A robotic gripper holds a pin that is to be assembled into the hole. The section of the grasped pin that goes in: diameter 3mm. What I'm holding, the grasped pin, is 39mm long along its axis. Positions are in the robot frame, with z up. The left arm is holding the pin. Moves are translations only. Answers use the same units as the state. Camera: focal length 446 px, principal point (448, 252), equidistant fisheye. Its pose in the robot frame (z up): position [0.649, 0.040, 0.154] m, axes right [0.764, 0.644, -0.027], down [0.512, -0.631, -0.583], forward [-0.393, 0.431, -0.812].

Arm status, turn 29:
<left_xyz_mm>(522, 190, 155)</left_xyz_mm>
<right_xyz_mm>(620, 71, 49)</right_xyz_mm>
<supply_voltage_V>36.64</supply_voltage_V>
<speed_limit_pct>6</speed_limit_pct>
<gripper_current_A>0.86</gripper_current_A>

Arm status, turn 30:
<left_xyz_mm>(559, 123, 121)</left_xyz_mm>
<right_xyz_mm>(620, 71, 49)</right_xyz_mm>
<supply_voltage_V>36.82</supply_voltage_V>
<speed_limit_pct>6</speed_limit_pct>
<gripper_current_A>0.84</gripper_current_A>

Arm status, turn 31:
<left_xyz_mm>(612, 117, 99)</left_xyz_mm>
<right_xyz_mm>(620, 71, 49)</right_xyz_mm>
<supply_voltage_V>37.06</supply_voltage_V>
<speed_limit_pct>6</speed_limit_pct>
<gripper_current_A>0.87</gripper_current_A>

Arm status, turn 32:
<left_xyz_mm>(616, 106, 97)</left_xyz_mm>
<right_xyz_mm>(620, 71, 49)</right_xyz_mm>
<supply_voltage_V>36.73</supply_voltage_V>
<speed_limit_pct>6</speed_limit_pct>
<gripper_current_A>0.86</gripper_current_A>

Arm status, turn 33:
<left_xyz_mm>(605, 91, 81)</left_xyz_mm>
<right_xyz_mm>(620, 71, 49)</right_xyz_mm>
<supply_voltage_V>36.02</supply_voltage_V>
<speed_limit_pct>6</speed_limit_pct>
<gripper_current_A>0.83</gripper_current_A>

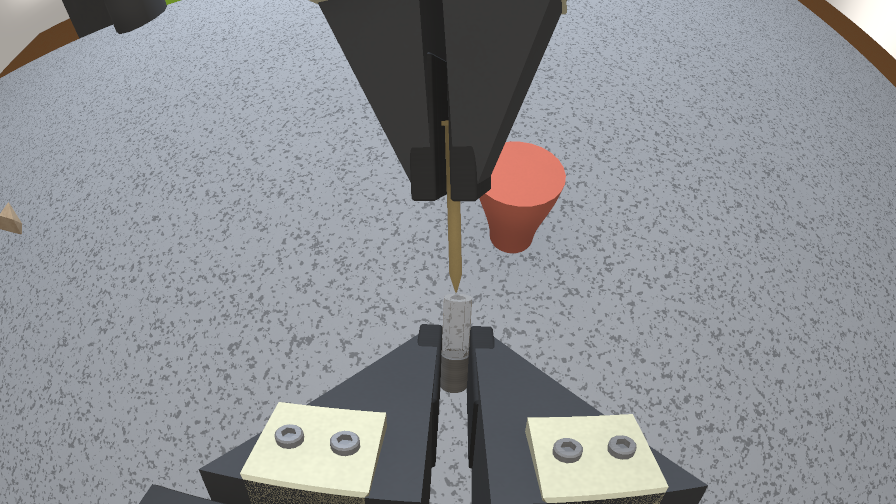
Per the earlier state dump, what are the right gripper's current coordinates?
(620, 71, 49)

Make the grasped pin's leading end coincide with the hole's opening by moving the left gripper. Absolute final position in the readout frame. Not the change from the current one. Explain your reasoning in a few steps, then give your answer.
Now at (605, 91, 81)
Move by (0, 0, -2)
x: 605 + 0 = 605
y: 91 + 0 = 91
z: 81 - 2 = 79
So: (605, 91, 79)
